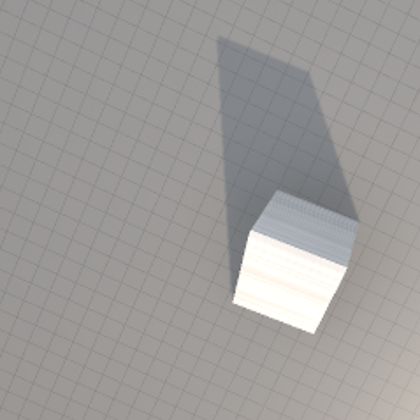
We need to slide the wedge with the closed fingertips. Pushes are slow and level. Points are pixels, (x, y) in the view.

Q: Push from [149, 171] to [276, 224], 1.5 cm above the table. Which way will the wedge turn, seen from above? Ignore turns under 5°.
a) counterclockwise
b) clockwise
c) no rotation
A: b
